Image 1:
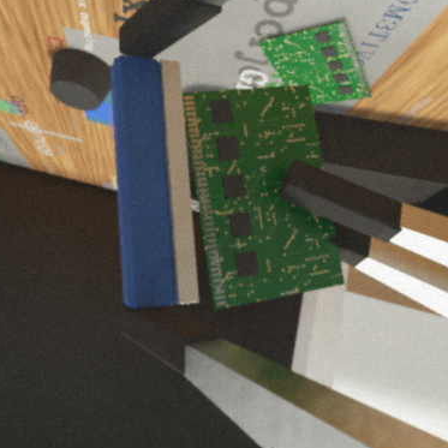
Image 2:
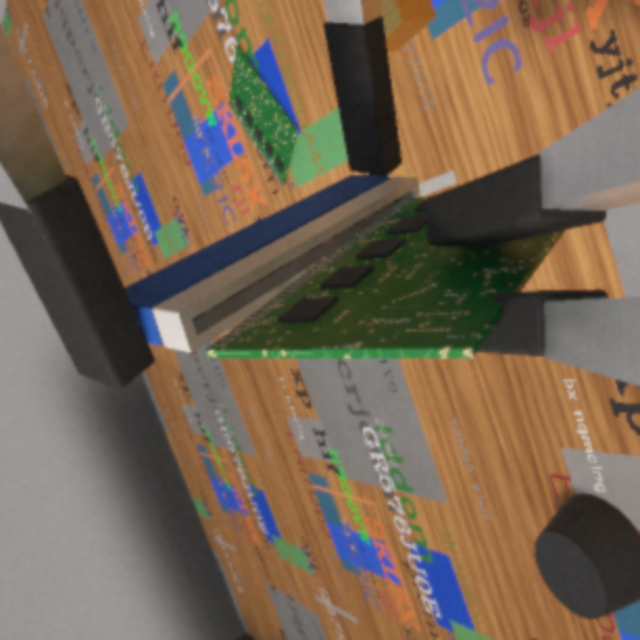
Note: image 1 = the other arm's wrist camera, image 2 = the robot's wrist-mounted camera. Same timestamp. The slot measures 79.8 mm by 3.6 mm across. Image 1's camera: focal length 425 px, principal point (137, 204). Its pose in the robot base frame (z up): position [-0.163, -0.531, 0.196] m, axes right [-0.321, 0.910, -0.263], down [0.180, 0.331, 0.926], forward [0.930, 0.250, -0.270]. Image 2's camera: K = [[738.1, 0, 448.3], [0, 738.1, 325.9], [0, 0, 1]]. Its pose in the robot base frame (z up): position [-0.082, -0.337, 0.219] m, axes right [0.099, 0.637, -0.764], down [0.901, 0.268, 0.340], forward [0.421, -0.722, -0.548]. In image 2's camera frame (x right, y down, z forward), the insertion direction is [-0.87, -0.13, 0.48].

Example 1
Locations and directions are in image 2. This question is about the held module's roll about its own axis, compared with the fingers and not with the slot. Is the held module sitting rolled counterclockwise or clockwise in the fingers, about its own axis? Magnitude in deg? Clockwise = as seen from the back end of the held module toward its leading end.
Counterclockwise, 27°
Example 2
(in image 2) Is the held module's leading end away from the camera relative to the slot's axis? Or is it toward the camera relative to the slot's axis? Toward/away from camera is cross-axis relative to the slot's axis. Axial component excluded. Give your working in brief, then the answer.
Image 2: leading end at (322, 263), slot at (324, 249)
Image 1: leading end at (198, 199), slot at (183, 179)
Let g be the gap along the axis, d the offset away from image 2's camera, and s the offset downward in image 2
s ≈ 3.2 mm
In image 2 it looks -0.1 mm out along the axis: 0.78 g + 0.63 d - 0.01 s = -0.1
In image 1 it looks 5.2 mm out along the axis: 0.9 g - 0.26 d - 0.34 s = 5.2
Solving: g = 5.1 mm, d = -6.5 mm
Final answer: Toward
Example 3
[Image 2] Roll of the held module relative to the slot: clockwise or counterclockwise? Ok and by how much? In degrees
Counterclockwise, 2°
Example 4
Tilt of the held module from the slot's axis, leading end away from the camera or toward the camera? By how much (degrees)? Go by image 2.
Toward, 2°
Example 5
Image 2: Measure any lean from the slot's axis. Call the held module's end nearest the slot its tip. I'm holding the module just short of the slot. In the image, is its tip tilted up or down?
Down
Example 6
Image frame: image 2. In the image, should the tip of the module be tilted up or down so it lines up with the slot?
up
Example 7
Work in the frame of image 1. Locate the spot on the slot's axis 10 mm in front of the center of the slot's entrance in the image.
(208, 179)
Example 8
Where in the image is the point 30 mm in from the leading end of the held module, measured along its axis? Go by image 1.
(273, 189)
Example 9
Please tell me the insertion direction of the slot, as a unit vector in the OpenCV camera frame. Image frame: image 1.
[-0.94, 0.02, -0.33]
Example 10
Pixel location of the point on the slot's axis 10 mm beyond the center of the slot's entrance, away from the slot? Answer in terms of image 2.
(359, 253)
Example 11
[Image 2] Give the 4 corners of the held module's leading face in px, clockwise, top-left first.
(210, 345), (398, 201), (400, 207), (213, 353)
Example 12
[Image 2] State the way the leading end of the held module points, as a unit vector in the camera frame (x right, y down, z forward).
[-0.89, 0.02, 0.46]
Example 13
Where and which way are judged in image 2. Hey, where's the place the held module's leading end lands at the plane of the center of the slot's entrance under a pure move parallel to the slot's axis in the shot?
(304, 261)
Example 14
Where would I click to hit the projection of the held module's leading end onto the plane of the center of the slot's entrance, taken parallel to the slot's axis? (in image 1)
(185, 199)
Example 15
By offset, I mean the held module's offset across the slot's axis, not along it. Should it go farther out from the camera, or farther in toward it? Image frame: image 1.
Farther out from the camera, 1.2 mm.
